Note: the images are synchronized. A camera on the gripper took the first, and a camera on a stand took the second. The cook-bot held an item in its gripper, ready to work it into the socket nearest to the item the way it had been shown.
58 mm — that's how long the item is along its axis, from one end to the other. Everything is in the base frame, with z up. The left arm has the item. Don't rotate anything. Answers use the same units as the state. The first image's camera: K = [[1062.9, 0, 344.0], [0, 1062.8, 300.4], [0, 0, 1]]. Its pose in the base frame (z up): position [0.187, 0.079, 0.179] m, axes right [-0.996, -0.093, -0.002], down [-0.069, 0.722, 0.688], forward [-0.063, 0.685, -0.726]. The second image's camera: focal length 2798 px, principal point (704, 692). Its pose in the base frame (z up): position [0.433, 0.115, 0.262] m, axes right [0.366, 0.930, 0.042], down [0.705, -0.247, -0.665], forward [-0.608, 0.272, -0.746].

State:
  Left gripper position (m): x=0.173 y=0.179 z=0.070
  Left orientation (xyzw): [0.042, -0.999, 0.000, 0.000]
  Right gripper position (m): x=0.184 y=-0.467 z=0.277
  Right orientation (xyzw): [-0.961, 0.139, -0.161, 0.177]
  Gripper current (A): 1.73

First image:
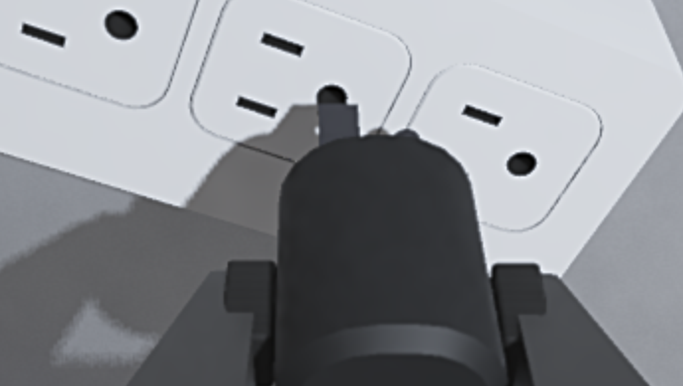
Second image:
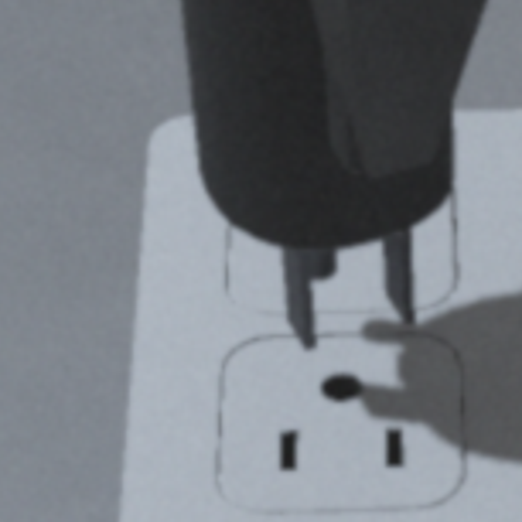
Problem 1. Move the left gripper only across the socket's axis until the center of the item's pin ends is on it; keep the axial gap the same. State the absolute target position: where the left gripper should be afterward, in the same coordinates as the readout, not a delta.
x=0.185 y=0.176 z=0.070

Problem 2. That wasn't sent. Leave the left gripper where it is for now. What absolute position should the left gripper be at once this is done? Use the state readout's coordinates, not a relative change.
x=0.173 y=0.179 z=0.070
